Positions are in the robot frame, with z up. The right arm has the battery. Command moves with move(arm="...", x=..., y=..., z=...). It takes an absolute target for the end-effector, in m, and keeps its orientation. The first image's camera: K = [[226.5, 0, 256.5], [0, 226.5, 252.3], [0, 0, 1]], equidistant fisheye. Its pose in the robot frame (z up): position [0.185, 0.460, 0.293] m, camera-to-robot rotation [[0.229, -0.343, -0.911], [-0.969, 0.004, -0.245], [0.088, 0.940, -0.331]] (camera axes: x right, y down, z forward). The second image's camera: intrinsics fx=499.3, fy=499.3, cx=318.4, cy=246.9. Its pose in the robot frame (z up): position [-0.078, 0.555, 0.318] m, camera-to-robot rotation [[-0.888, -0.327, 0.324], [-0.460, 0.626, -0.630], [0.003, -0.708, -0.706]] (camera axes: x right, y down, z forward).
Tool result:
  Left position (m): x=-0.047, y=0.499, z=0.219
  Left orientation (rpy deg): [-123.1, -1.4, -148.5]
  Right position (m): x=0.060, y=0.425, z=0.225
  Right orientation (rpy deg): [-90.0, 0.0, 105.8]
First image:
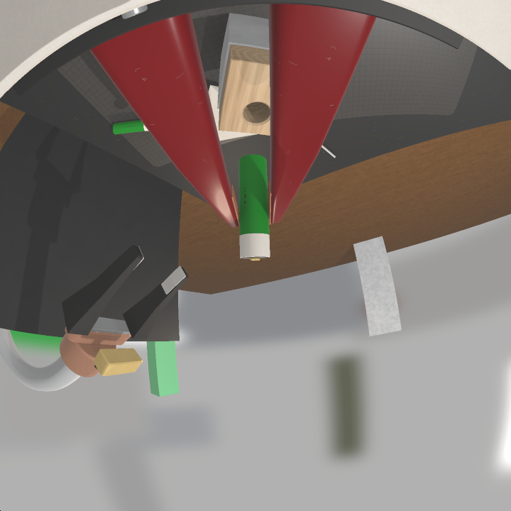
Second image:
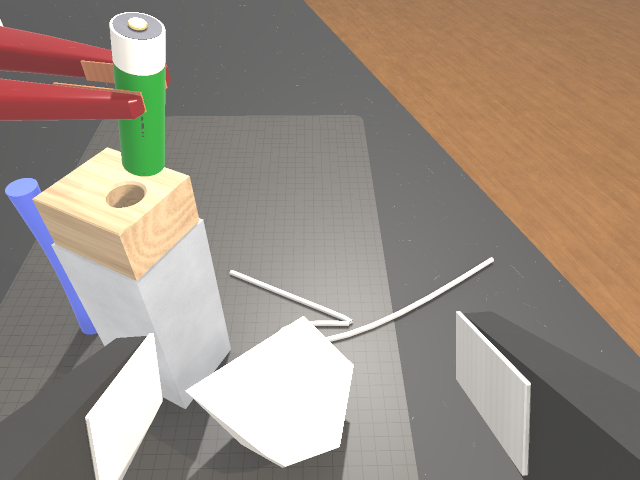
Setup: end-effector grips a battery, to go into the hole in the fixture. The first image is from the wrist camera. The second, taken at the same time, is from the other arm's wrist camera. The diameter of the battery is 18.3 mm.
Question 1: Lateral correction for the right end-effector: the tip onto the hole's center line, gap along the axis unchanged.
move(arm="right", x=0.081, y=0.425, z=0.225)
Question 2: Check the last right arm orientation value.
[-90.0, 0.0, 105.8]
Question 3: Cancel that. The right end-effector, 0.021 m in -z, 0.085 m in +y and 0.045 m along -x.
move(arm="right", x=0.015, y=0.510, z=0.204)
